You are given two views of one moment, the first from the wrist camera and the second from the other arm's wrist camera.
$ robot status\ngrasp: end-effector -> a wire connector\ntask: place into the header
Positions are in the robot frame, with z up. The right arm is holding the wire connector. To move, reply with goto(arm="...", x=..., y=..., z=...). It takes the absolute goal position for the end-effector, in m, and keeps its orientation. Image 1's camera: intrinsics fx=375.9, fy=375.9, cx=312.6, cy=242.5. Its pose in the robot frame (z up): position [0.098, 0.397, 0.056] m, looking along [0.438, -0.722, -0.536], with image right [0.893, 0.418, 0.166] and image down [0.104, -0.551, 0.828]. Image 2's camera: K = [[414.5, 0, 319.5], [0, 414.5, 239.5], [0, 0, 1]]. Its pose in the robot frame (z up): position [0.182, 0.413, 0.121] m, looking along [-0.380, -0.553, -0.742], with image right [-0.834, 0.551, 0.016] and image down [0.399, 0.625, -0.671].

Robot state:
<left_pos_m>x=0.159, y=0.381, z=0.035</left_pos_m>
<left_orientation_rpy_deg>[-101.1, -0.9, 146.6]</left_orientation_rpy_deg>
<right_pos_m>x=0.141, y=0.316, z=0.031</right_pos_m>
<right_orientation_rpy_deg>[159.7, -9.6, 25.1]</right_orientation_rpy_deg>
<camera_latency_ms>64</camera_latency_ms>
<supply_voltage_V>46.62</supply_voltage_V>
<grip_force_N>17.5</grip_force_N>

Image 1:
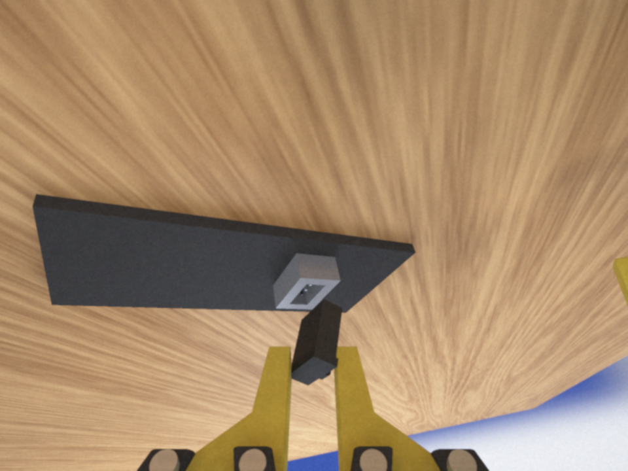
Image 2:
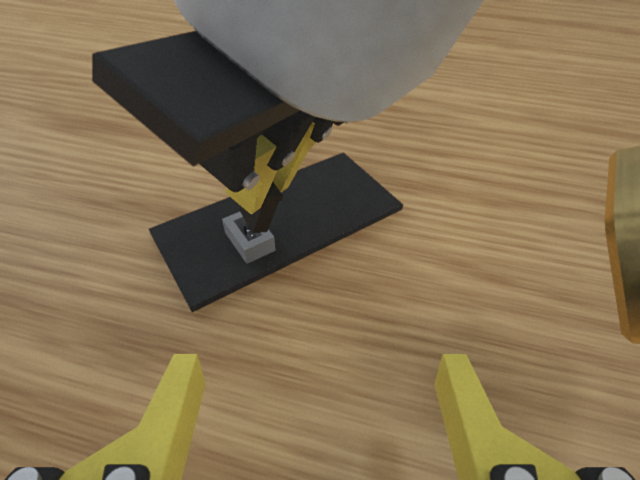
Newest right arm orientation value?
[159.7, -9.6, 25.1]

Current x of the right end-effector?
0.141 m

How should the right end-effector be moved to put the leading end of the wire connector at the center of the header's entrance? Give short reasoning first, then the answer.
Now at x=0.141, y=0.316, z=0.031
Move by x=0.000, y=-0.006, z=-0.008
x: 0.141 + 0.000 = 0.141
y: 0.316 - 0.006 = 0.310
z: 0.031 - 0.008 = 0.023
Answer: goto(arm="right", x=0.141, y=0.310, z=0.023)
